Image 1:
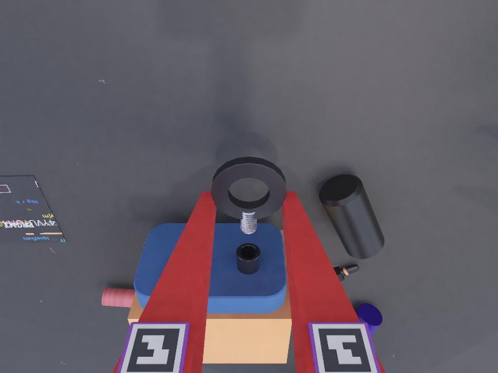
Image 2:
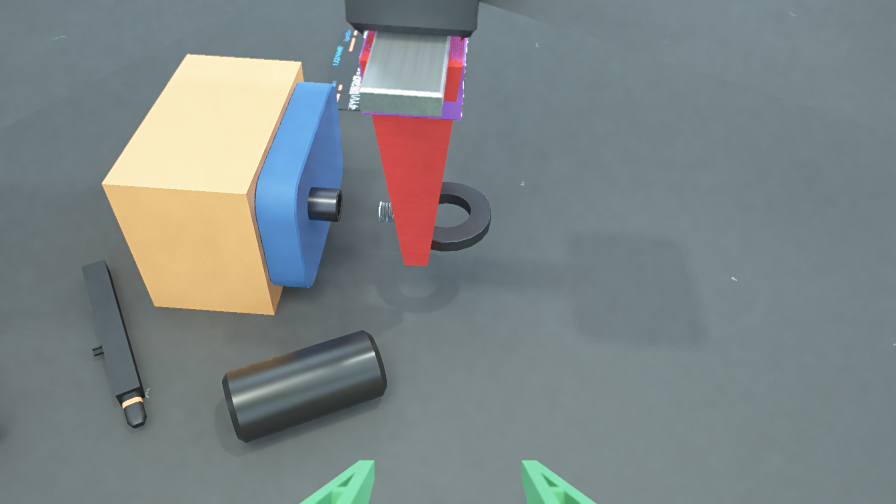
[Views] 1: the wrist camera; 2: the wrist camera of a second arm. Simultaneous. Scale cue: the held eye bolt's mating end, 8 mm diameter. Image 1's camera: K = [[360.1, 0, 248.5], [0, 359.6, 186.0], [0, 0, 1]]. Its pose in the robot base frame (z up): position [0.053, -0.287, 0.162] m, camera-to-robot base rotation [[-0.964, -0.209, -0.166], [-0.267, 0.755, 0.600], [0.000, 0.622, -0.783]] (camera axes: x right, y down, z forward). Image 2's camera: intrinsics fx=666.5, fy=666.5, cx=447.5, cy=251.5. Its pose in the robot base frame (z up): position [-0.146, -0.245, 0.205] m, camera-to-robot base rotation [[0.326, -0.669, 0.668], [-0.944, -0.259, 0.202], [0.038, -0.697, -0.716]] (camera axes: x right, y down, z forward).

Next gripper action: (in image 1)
Swing the held eye bolt's tail end 2 degrees to the far side, pivoting on its tip. Shift the held eye bolt 2 mm to the near side. Then guide it straight in.
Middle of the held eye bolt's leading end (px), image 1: (248, 228)
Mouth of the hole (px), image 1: (248, 251)
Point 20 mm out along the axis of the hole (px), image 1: (248, 223)
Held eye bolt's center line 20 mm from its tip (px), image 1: (248, 197)
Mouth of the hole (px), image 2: (339, 205)
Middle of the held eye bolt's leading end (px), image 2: (380, 211)
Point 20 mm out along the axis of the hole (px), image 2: (393, 209)
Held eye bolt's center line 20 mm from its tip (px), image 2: (434, 214)
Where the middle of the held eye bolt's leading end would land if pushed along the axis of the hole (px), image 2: (339, 208)
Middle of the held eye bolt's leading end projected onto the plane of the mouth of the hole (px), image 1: (248, 249)

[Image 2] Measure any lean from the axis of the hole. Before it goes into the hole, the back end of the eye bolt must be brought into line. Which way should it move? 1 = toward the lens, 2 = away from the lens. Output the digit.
2
